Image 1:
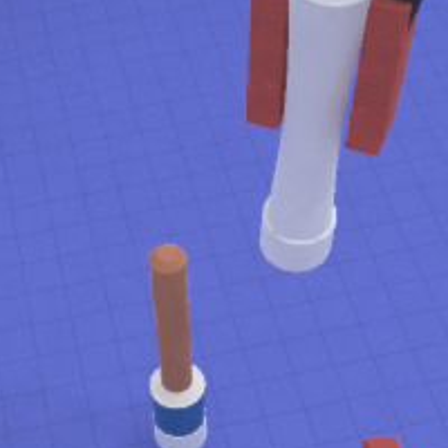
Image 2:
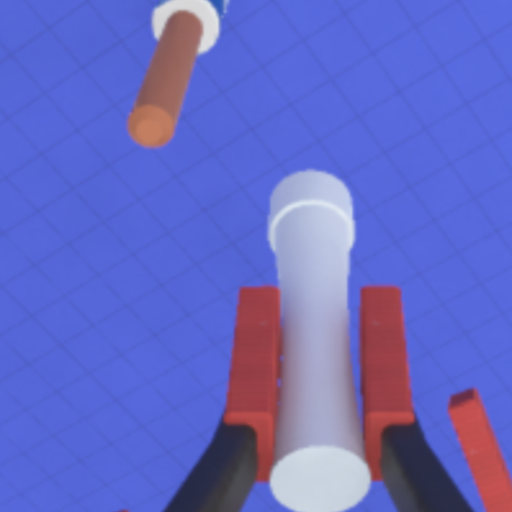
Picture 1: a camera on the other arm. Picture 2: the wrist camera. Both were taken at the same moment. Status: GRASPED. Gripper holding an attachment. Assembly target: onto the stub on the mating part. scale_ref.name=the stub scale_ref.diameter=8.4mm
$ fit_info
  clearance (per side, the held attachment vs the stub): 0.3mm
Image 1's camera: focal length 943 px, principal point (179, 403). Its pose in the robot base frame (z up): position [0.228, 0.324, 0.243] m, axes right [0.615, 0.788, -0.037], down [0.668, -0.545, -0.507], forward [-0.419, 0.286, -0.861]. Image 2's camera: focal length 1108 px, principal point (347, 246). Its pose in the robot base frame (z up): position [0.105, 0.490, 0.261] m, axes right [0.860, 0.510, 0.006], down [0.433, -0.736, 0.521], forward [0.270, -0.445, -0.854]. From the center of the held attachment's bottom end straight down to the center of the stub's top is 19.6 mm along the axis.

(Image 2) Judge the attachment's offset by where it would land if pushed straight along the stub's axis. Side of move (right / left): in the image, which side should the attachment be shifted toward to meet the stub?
Left
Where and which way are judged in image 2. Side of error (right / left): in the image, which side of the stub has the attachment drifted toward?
Right
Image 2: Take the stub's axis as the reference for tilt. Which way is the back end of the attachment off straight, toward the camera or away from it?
Away from the camera, by 3°.
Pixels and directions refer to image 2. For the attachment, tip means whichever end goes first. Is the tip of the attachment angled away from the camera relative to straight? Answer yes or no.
no
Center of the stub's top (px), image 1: (167, 253)
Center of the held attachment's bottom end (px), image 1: (295, 243)
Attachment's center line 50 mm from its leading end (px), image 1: (325, 38)
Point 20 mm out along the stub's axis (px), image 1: (162, 189)
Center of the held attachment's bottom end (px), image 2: (310, 204)
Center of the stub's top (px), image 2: (149, 131)
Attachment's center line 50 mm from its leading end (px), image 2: (318, 417)
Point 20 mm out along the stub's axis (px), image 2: (131, 184)
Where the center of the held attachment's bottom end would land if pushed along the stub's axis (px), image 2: (313, 151)
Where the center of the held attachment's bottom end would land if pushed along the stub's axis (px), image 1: (288, 304)
